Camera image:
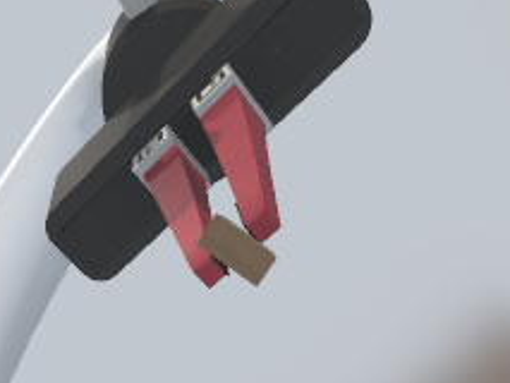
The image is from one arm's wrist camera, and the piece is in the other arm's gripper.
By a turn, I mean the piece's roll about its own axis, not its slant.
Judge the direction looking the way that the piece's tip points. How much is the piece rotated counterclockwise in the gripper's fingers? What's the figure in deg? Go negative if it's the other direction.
-16
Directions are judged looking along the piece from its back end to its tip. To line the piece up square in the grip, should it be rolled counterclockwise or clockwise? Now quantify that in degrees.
Counterclockwise, 16°
